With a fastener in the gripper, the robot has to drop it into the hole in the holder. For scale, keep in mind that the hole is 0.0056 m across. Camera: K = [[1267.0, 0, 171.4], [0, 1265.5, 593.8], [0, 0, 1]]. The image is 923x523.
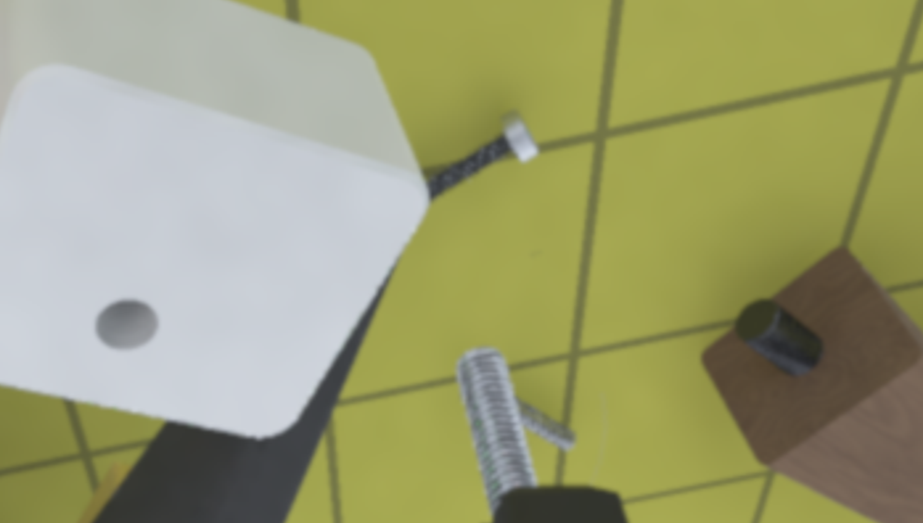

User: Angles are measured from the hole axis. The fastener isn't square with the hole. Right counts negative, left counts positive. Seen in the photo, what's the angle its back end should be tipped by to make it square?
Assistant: -6°

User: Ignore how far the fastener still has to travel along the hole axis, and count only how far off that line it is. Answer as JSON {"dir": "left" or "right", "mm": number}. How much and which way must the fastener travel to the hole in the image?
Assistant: {"dir": "left", "mm": 27.7}
